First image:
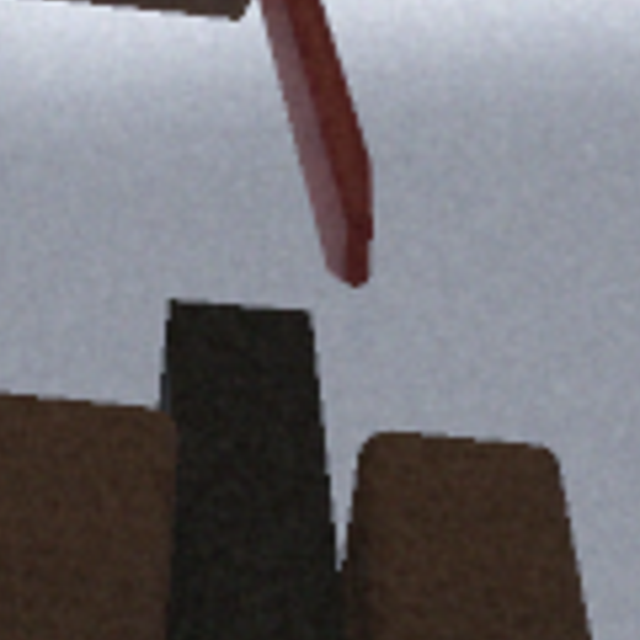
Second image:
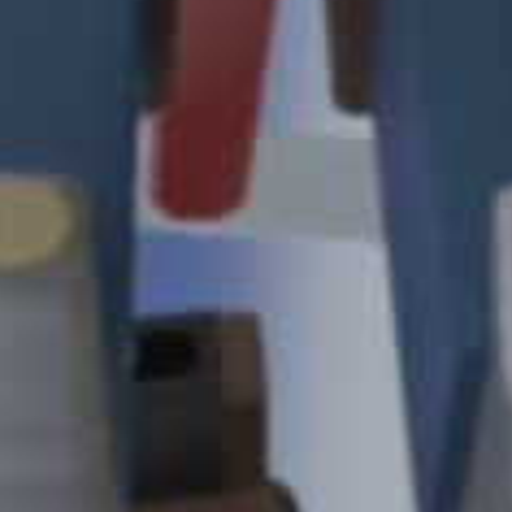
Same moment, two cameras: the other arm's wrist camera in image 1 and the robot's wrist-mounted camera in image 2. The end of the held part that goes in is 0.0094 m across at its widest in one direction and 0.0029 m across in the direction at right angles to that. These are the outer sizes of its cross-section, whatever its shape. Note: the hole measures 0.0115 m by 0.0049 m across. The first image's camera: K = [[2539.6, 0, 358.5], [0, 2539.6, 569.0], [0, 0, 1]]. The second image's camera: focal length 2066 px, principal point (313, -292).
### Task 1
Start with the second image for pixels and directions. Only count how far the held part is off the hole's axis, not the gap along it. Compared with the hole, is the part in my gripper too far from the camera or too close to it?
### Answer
It's too far from the camera.
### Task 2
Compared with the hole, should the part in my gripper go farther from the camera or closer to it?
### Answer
It should go closer to the camera.
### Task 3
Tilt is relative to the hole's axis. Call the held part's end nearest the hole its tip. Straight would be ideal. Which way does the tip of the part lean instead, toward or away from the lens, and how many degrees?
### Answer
Away from the lens, 4.7°
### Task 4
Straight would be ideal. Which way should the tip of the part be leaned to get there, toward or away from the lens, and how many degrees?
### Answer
Toward the lens, 4.7°
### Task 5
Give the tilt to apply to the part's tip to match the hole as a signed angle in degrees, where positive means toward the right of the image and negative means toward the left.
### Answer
+3.3°
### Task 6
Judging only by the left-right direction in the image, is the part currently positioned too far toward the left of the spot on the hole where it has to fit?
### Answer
No
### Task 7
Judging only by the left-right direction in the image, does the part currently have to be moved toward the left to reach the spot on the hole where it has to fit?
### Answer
Yes
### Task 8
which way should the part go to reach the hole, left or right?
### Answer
left
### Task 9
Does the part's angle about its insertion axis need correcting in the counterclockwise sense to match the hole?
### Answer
Yes.
